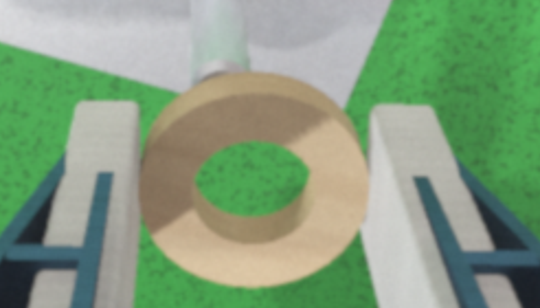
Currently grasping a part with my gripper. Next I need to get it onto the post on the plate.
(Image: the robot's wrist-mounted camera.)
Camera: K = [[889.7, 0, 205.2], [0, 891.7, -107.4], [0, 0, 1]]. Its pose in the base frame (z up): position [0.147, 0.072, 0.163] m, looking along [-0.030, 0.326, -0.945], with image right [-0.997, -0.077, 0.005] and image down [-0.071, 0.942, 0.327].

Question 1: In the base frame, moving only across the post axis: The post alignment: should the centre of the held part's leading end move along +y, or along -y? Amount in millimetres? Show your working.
Move right ≈ -3.6 mm, along [-0.99, -0.14, 0.00]
Move to the far side ≈ -5.7 mm, along [-0.14, 0.99, 0.00]
y: -3.6 × -0.14 + -5.7 × 0.99 = -5.1 mm
So: -y, 5.1 mm

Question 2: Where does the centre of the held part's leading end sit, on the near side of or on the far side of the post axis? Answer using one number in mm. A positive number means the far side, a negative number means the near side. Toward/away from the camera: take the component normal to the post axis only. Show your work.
Leading end at (251, 167), post at (221, 91)
Gap along the axis ≈ 10.4 mm
Pushed straight on, it lands at (247, 123)
Its miss has a component of 33.9 px to the far side
Scale that way ≈ 5.98 px/mm
Offset = 33.9 / 5.98 = 5.7 mm
So: 5.7

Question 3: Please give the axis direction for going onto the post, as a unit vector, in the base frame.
[0.00, 0.00, -1.00]

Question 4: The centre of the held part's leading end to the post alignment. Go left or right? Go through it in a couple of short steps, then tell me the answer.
Leading end at (251, 167), post at (221, 91)
Gap along the axis ≈ 10.4 mm
Pushed straight on, it lands at (247, 123)
Its miss has a component of 24.5 px right
Scale that way ≈ 6.89 px/mm
Offset = 24.5 / 6.89 = 3.6 mm
So: left

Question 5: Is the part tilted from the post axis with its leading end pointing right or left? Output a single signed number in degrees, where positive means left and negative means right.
0

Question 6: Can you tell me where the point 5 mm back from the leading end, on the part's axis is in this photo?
(253, 191)

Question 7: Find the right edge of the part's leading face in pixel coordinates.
(362, 161)

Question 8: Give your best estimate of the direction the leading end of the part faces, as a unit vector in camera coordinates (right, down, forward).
[0.00, -0.33, 0.94]

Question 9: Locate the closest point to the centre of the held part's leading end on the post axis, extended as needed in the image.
(222, 133)

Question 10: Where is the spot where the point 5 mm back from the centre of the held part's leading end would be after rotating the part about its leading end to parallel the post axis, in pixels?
(253, 191)
